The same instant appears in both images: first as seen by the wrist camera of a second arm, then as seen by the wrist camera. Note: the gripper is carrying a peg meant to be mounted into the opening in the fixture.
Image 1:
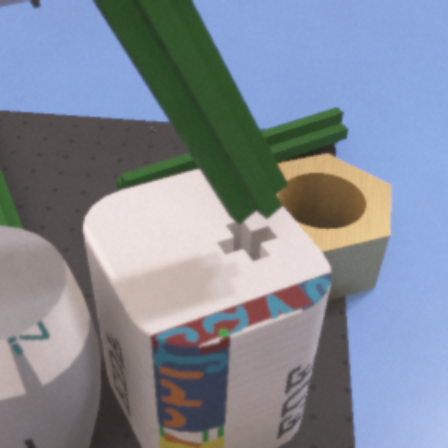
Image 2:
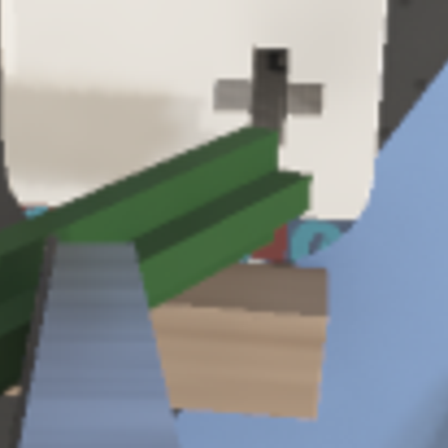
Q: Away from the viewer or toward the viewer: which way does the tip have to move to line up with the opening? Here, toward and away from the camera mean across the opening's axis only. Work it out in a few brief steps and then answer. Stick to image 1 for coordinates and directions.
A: Image 1: tip at (259, 202), opening at (247, 240)
Image 2: tip at (262, 182), opening at (268, 97)
Let g be the gap along the axis, d the offset away from image 1's camera, and s the offset to the right in image 1
s ≈ 1.8 mm
In image 1 it looks 7.0 mm out along the axis: 0.75 g + 0.66 d - 0.01 s = 7.0
In image 2 it looks 8.8 mm out along the axis: 0.46 g - 0.77 d + 0.45 s = 8.8
Solving: g = 12.1 mm, d = -3.1 mm
Answer: away

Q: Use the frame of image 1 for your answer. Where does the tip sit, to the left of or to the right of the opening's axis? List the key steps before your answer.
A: Tip at (259, 202), opening at (247, 240)
Gap along the axis ≈ 12.1 mm
Pushed straight in, it lands at (255, 251)
Its miss has a component of 8.8 px to the right
Scale that way ≈ 4.97 px/mm
Offset = 8.8 / 4.97 = 1.8 mm
Answer: right

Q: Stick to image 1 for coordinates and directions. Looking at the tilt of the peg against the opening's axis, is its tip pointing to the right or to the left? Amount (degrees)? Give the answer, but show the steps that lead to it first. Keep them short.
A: Tip at (259, 202)
30 mm back along its center line: (178, 60)
If it were straight, that would be at (274, 41)
The difference has a component of 95.1 px to the left
At about 6.55 px/mm, that's 95.1 / 6.55 = 14.5 mm
Its back end leans asin(14.5 / 30) = 29° that way, so its tip points to the right
Answer: right, 29°

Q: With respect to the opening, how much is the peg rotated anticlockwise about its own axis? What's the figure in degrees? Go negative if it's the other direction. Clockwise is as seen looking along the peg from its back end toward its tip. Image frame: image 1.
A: +3

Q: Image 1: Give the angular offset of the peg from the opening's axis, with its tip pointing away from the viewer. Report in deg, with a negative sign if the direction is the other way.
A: +2
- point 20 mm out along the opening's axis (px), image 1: (253, 154)
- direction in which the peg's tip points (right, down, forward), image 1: [0.44, 0.54, 0.72]
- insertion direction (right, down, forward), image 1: [-0.05, 0.60, 0.80]
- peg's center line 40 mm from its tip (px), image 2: (48, 288)
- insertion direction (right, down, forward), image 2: [0.00, -0.45, 0.89]
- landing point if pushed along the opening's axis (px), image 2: (266, 127)
